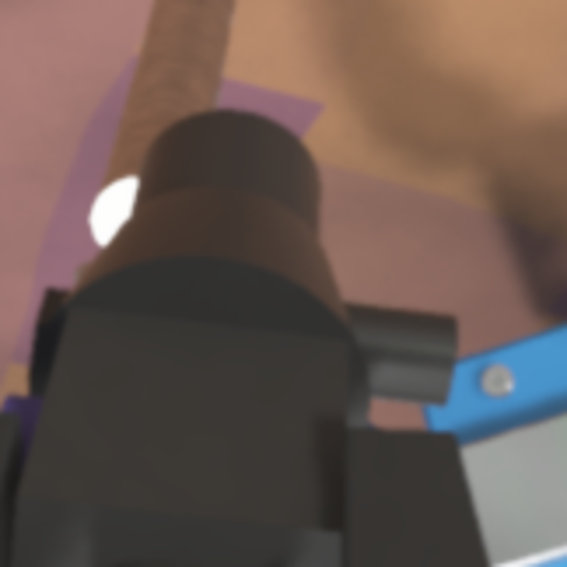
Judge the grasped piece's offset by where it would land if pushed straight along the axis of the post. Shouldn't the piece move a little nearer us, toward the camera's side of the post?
No
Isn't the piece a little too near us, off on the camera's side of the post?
Yes
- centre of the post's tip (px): (145, 222)
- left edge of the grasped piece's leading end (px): (138, 171)
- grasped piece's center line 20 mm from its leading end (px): (205, 357)
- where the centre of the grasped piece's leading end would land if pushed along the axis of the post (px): (231, 176)
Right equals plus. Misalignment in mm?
6.3 mm
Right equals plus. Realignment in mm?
-6.3 mm
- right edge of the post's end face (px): (196, 231)
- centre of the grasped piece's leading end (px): (229, 186)
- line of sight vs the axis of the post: 37 deg
